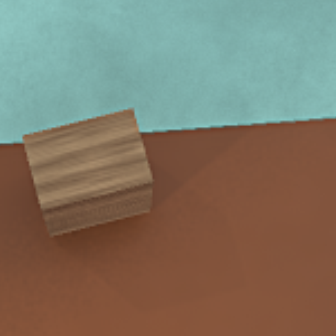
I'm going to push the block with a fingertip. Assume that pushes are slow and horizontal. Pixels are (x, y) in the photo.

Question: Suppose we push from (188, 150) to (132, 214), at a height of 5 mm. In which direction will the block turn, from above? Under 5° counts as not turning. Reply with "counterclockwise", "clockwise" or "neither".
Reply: clockwise
